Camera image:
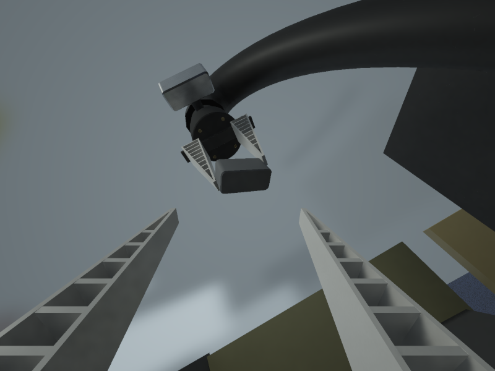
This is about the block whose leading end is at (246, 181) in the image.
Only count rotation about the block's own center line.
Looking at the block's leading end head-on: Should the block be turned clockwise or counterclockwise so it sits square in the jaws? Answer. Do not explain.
counterclockwise
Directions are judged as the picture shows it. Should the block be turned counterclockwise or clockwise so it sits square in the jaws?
counterclockwise
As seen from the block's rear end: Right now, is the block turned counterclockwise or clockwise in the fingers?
counterclockwise
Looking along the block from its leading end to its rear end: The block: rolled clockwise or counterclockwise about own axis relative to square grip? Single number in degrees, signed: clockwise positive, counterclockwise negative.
28.1
